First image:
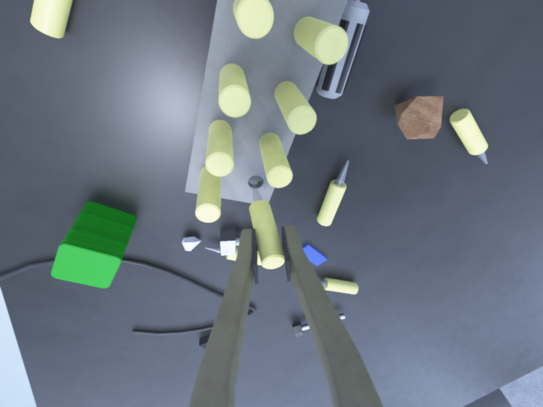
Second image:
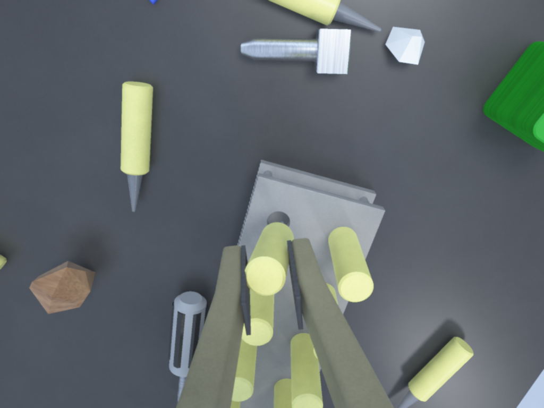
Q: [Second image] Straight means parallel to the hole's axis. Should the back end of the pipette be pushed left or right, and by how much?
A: Right, 5°
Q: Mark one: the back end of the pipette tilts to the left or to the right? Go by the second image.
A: left
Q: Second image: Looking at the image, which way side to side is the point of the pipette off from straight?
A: Right
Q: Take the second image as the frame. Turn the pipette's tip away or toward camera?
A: toward
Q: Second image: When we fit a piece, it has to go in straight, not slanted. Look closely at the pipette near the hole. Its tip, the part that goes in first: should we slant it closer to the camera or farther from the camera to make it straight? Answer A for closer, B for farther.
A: A
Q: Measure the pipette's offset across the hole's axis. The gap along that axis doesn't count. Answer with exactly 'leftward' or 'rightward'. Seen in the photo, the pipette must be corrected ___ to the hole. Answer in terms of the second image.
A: leftward
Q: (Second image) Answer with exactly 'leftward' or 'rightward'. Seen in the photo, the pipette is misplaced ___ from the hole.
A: rightward
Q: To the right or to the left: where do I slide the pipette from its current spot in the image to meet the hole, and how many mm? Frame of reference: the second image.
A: To the left, 2 mm
